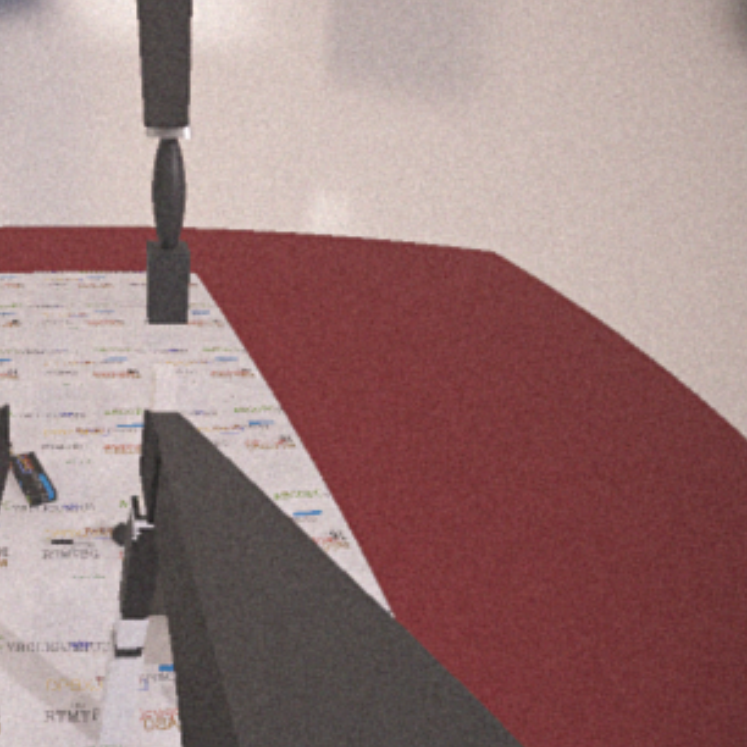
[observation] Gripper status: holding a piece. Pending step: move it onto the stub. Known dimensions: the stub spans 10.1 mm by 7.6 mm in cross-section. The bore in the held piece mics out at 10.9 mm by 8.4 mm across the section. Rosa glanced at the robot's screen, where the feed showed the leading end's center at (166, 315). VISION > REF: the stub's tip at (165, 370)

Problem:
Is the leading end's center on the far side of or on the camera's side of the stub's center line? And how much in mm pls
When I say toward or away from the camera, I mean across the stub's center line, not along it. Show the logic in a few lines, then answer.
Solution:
Leading end at (166, 315), stub at (165, 370)
Gap along the axis ≈ 23.5 mm
Pushed straight on, it lands at (160, 376)
Its miss has a component of 6.0 px towards the camera
Scale that way ≈ 1.37 px/mm
Offset = 6.0 / 1.37 = 4.4 mm
Answer: Camera's side, 4.4 mm
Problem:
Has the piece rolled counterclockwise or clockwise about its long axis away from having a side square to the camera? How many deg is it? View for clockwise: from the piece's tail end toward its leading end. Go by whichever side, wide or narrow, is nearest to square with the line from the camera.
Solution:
Counterclockwise, 5°
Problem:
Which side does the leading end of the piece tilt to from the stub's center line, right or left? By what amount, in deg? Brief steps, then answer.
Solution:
Leading end at (166, 315)
50 mm back along its center line: (169, 166)
If it were straight, that would be at (177, 167)
The difference has a component of 8.2 px left
At about 3.25 px/mm, that's 8.2 / 3.25 = 2.5 mm
Its tail end leans asin(2.5 / 50) = 3° that way, so its leading end points right
Answer: Right, 3°
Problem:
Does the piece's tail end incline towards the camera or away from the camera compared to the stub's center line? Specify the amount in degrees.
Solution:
Away, 2°
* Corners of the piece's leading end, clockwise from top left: (145, 307), (183, 307), (188, 325), (147, 324)
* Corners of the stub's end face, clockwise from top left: (152, 364), (172, 364), (178, 378), (157, 378)
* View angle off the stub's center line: 61°
